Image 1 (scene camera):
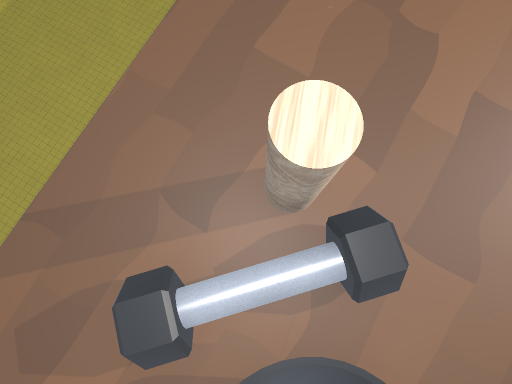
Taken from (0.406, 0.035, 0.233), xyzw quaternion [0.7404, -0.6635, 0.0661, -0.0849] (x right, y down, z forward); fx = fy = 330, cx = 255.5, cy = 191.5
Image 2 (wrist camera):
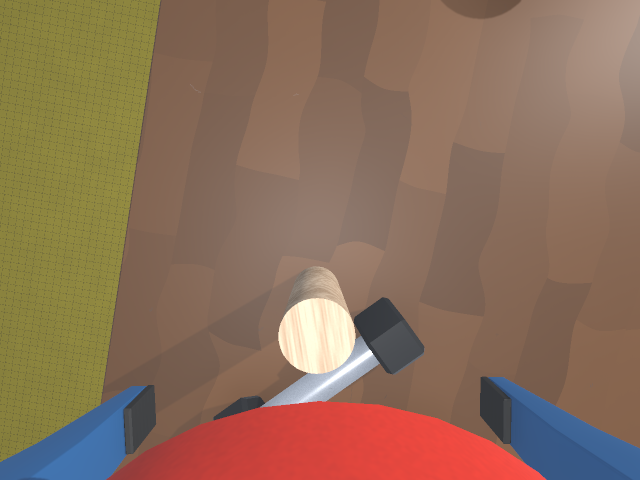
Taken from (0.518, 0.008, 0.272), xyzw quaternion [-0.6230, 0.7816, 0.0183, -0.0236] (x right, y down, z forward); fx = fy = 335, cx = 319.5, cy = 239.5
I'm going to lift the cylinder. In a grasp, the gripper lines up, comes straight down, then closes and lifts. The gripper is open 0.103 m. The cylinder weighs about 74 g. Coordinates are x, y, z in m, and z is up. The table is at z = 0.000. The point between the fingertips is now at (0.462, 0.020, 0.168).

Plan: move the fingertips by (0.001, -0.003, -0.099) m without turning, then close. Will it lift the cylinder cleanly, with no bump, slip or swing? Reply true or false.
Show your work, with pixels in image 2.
Open fingertips: (237, 313) and (406, 309)
Their height above the table: 0.070 m
Way in: clear.
The fingers overlap it by 0.042 m from their tips.
Width at the pads: 0.037 m
Once gripped, the pads press on it head-on.
Weight: about 74 g
Center of mass: (316, 306), 0.001 m horizontally from the middle of where it's gripped
The pads can hold that.
Answer: true
